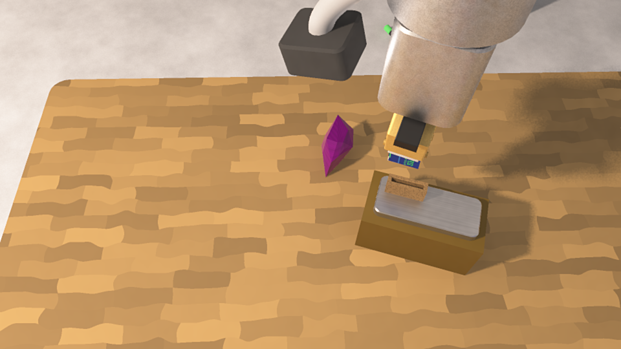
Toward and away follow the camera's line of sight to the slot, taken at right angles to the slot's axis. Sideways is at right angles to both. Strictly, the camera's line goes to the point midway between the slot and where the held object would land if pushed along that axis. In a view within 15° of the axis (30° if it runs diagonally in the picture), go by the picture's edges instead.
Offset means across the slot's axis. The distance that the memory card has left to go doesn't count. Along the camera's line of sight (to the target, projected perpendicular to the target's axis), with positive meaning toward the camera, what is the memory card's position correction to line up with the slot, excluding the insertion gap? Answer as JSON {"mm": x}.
{"mm": 5.6}

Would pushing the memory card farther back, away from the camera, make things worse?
Yes

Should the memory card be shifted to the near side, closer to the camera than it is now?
Yes

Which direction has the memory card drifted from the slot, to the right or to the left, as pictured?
It has drifted to the left.

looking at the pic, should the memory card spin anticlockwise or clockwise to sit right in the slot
anticlockwise
